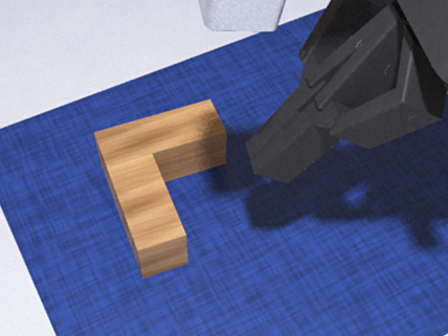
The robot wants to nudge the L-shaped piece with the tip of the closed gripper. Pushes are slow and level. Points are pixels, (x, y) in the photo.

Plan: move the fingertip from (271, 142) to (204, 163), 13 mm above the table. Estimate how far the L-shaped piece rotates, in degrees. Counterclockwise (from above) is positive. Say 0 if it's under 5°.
0
